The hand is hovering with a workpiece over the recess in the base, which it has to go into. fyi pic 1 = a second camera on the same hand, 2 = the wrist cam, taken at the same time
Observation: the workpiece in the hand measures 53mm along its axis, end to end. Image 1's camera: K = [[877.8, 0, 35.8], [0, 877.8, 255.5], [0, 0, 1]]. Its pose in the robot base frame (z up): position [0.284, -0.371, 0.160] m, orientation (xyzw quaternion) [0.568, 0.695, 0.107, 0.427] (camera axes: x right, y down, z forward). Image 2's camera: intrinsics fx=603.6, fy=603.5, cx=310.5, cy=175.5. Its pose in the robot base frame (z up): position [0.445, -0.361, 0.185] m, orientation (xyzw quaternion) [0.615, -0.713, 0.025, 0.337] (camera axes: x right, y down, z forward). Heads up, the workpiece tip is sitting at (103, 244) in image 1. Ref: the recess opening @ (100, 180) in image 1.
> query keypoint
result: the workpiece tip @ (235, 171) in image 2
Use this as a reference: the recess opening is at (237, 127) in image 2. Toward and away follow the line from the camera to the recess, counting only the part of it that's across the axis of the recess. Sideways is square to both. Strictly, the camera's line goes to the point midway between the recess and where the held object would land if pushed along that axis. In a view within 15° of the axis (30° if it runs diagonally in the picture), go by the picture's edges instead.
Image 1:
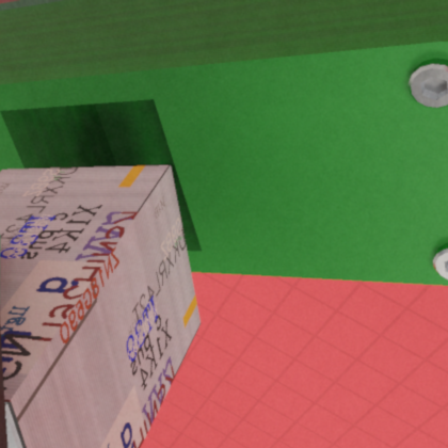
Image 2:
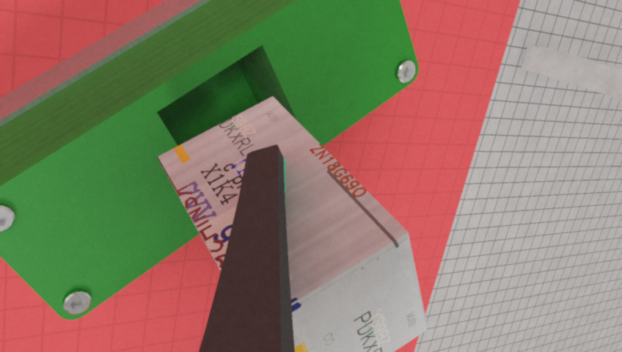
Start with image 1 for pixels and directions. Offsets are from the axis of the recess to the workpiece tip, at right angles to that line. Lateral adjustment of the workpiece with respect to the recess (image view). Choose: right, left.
Left
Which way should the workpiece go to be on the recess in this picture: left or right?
left
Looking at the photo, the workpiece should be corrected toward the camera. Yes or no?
No
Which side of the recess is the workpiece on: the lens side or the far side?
the lens side
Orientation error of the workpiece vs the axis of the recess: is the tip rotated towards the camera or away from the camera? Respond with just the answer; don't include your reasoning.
away
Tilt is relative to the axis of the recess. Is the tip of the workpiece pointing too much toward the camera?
No
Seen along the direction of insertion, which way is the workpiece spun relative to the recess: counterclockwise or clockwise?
It's spun clockwise.
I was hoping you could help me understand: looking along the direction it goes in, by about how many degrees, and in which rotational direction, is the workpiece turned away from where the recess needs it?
3° clockwise
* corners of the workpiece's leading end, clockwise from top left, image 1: (9, 171), (168, 167), (197, 317), (49, 308)
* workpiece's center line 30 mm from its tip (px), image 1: (20, 362)
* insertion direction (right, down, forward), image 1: [0.47, -0.63, 0.61]
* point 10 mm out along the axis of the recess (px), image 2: (254, 140)
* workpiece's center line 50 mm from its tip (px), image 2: (345, 319)
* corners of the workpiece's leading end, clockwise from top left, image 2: (159, 156), (269, 98), (300, 183), (205, 237)
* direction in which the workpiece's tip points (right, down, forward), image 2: [-0.47, -0.52, 0.72]
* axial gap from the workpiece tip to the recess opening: 17 mm
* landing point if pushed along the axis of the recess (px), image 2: (207, 145)
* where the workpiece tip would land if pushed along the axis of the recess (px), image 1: (146, 181)
